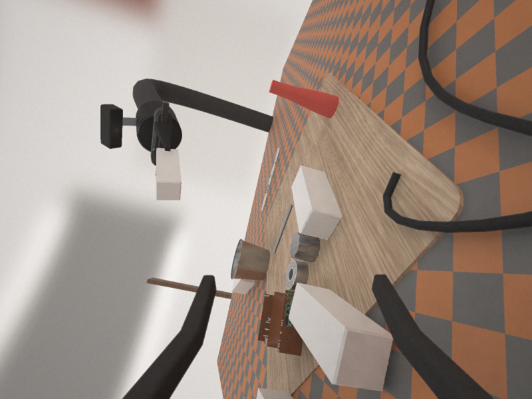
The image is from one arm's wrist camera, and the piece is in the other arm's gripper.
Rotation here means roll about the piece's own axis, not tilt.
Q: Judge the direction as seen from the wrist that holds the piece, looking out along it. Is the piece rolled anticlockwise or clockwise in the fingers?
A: Clockwise
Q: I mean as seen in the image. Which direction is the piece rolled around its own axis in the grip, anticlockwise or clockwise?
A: Anticlockwise
